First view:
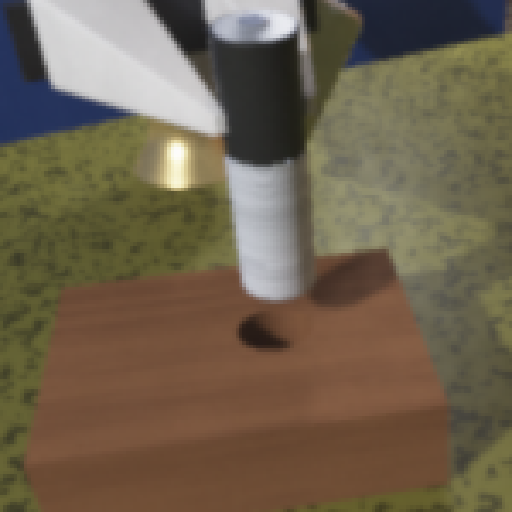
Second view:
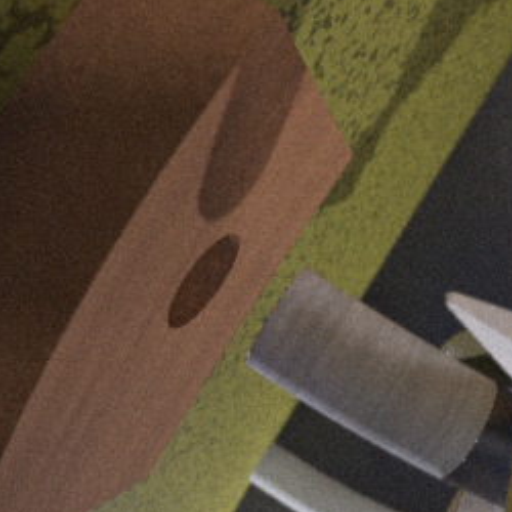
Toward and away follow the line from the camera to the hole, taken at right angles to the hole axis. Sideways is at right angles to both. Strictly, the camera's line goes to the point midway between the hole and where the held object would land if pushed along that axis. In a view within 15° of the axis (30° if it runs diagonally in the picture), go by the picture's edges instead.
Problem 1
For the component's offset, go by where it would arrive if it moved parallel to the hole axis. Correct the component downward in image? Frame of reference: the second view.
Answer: Yes

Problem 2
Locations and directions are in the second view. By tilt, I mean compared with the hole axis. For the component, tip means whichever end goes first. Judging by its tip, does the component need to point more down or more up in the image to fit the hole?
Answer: up

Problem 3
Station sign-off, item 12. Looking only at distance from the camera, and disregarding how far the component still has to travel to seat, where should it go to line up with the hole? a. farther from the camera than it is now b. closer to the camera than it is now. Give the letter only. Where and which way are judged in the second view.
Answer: a

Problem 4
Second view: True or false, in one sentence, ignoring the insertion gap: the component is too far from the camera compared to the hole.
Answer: False, it is not too far from the camera.

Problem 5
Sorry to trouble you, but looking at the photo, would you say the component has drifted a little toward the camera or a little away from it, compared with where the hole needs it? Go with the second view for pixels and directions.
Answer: toward

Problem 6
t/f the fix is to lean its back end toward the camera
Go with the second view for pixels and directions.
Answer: true

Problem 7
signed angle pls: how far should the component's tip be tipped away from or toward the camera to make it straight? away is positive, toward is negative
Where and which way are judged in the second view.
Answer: +5°
